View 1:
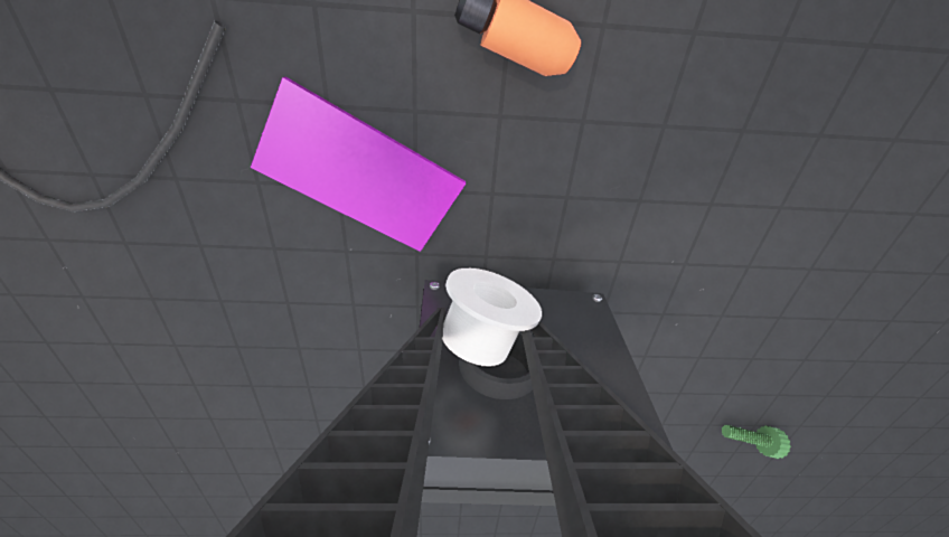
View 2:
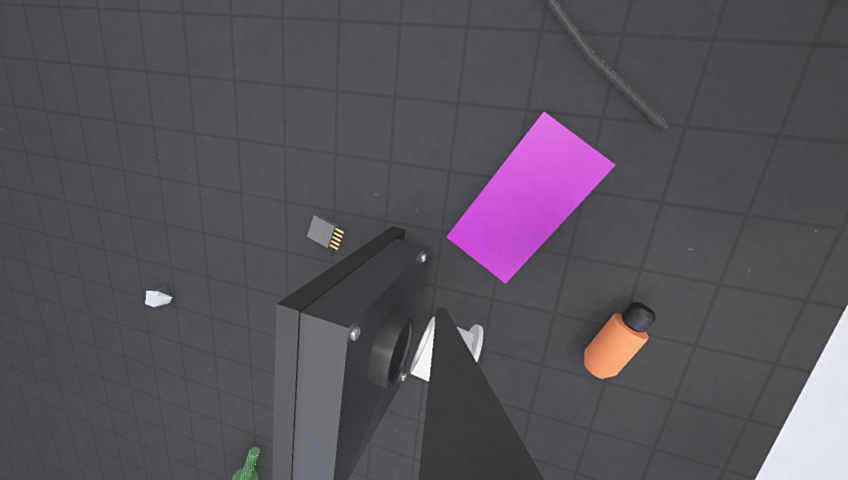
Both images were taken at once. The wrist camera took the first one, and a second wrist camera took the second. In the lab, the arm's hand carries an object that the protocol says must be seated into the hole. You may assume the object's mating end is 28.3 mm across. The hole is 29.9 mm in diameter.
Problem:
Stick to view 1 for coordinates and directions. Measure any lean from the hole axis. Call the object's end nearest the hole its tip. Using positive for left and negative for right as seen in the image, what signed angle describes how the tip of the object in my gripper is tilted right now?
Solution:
12°

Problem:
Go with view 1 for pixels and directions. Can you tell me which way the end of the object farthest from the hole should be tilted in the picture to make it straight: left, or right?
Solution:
Left

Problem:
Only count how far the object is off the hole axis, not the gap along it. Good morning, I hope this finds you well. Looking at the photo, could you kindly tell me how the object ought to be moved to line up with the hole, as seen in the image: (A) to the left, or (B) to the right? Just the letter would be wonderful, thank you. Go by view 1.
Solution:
B

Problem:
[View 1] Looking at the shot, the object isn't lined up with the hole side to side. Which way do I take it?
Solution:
Right

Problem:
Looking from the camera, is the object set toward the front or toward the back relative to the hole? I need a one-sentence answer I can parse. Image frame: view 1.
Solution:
It is set toward the front.

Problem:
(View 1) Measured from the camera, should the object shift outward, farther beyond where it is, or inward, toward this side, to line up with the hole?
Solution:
Outward

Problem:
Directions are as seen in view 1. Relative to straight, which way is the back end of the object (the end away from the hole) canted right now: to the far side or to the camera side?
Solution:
Far side

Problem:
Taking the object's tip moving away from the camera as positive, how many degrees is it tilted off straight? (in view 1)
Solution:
-12°

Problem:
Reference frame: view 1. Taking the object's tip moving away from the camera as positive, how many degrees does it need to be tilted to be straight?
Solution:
12°
